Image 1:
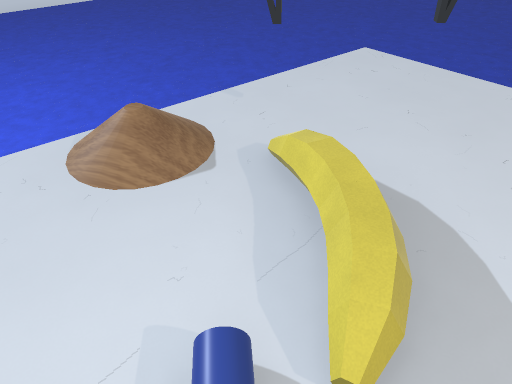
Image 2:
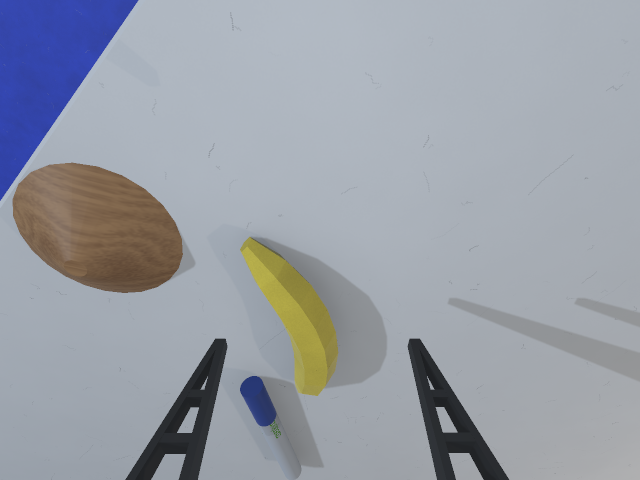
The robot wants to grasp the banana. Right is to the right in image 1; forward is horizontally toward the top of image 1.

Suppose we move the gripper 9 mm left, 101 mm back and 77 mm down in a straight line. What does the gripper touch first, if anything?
The table
